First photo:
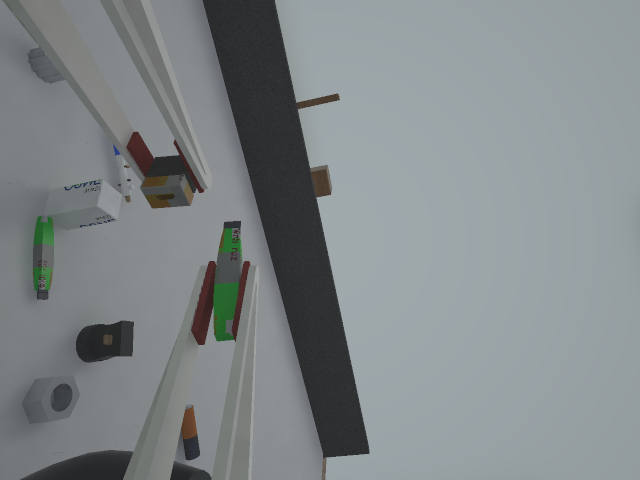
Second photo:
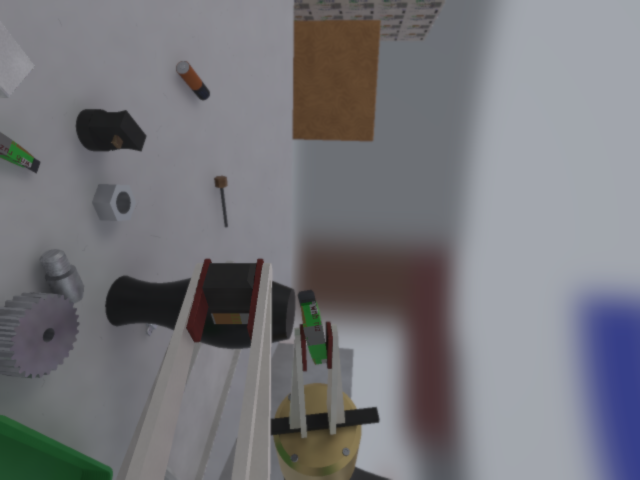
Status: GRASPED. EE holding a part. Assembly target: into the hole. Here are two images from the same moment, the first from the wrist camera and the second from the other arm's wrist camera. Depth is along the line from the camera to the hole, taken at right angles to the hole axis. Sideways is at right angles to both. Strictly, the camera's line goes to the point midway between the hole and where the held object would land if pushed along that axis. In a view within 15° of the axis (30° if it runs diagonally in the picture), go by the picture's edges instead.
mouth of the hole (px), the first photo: [165, 197]
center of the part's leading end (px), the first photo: [232, 222]
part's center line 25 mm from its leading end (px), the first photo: [229, 265]
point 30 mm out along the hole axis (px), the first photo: [143, 250]
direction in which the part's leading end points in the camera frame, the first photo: [-0.12, -0.72, 0.69]
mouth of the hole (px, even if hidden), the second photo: [239, 311]
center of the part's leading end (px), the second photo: [305, 292]
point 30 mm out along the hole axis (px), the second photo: [248, 351]
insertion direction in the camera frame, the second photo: [0.00, -0.74, -0.68]
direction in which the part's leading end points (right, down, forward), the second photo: [-0.12, -0.74, -0.66]
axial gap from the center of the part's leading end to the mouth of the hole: 4 mm
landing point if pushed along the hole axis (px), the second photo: [305, 285]
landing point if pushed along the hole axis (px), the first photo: [234, 216]

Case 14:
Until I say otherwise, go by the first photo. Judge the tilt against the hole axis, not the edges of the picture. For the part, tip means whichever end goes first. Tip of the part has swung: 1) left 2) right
1

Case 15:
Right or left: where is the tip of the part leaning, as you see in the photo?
left

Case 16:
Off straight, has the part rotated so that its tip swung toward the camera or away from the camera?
Away from the camera

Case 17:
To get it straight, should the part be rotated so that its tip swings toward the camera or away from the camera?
Toward the camera

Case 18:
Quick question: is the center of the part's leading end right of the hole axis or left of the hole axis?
right

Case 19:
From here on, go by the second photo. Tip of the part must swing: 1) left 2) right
2

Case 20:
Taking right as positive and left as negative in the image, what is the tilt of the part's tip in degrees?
-6.4°
